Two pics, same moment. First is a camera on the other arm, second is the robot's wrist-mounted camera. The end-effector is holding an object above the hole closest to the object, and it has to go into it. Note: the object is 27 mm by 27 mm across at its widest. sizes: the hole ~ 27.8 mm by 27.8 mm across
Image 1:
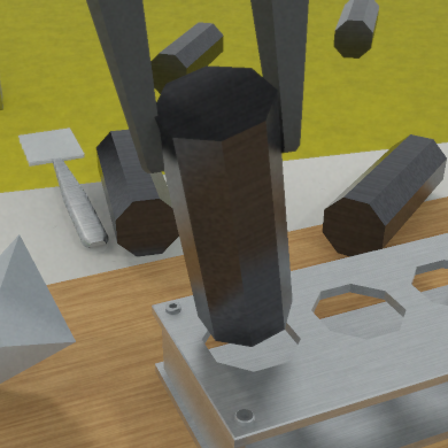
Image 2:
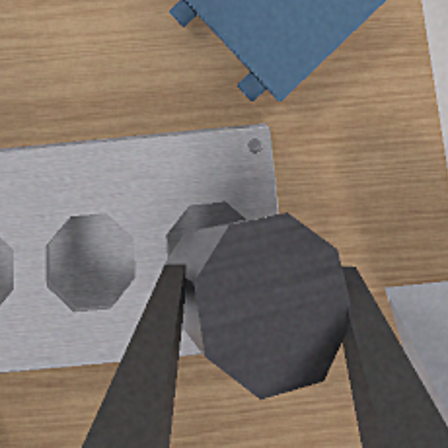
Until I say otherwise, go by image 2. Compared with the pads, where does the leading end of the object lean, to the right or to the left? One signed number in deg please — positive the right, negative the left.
-11
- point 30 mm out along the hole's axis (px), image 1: (254, 255)

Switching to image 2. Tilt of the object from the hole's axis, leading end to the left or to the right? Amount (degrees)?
12° left

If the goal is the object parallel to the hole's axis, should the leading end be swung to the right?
yes
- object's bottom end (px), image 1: (245, 308)
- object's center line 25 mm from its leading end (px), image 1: (236, 253)
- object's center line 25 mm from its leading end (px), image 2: (224, 282)
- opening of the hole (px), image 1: (251, 339)
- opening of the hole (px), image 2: (211, 250)
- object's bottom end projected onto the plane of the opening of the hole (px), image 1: (244, 328)
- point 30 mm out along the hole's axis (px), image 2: (205, 279)

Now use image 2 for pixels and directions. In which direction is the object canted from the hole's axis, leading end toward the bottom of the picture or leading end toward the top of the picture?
down

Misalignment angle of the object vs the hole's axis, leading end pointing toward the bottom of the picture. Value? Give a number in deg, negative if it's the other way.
13

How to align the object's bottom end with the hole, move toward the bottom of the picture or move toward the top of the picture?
up

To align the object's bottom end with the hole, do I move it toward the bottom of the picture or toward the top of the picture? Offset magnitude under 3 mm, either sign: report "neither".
up
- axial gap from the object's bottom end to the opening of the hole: 7.7 mm
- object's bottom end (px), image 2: (210, 277)
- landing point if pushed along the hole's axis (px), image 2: (212, 269)
